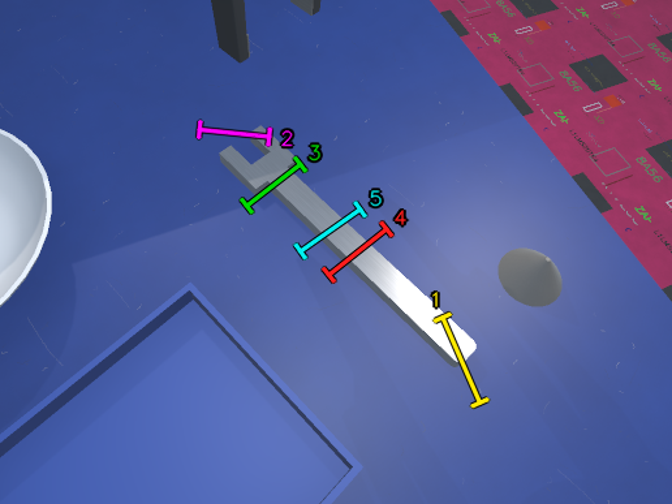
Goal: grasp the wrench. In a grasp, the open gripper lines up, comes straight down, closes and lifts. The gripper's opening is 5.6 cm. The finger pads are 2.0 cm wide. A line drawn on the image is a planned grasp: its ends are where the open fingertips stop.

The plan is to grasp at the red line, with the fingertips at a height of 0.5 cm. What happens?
It's held firmly, and lifts cleanly.
